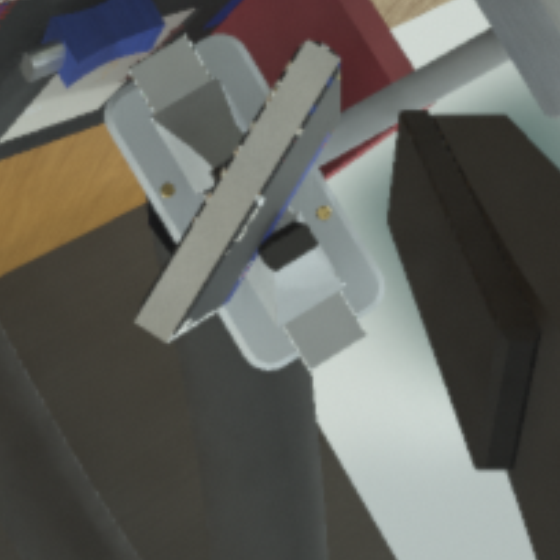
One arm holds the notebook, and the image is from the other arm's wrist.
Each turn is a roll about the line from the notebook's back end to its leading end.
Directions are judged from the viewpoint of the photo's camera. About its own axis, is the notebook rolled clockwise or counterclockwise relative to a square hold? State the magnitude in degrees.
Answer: 28° counterclockwise
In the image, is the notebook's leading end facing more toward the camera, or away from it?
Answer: toward
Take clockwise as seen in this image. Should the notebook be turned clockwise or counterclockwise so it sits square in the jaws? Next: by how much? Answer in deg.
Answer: 28° clockwise
